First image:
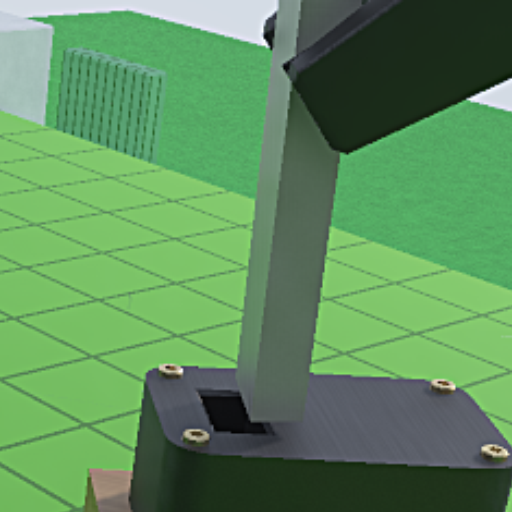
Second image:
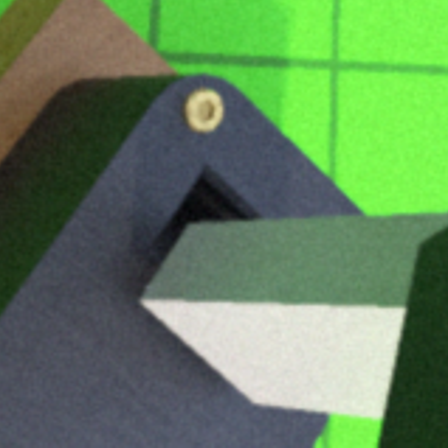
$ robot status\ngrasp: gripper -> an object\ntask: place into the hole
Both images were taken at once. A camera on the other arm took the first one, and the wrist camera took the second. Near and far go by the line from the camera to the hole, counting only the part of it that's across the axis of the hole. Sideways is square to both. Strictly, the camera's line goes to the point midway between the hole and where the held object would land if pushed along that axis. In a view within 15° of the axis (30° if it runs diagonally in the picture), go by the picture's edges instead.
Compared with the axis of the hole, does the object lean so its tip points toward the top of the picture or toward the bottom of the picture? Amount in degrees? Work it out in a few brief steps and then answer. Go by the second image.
Tip at [222, 313]
30 mm back along its center line: [384, 319]
If it were straight, that would be at [388, 347]
The difference has a component of 26.4 px toward the top of the picture
At about 10.9 px/mm, that's 26.4 / 10.9 = 2.4 mm
Its rear end leans asin(2.4 / 30) = 5° that way, so its tip points toward the bottom of the picture
Answer: down, 5°
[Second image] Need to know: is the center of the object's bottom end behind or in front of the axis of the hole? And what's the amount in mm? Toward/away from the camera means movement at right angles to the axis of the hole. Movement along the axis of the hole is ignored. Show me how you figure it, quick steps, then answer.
The second image: tip at [222, 313], hole at [236, 261]
The first image: tip at [268, 399], hole at [234, 411]
Let g be the gap along the axis, d the offset away from the second image's camera, and s the offset downward in the second image
s ≈ 5.8 mm
In the second image it looks -0.7 mm out along the axis: 0.56 g + 0.83 d - 0.02 s = -0.7
In the first image it looks 3.3 mm out along the axis: 0.93 g + 0.29 d + 0.24 s = 3.3
Solving: g = 2.9 mm, d = -2.6 mm
Answer: in front, 2.6 mm
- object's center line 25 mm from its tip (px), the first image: [283, 279]
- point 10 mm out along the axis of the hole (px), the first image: [242, 363]
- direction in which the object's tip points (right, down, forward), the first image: [-0.02, 0.86, 0.52]
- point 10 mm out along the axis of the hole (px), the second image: [285, 269]
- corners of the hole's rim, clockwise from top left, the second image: [207, 174], [310, 272], [266, 348], [157, 250]
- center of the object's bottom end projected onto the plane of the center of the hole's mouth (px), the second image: [208, 310]
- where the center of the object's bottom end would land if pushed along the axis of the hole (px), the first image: [265, 412]
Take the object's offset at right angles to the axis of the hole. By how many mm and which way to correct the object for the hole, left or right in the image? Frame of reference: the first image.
6.1 mm left
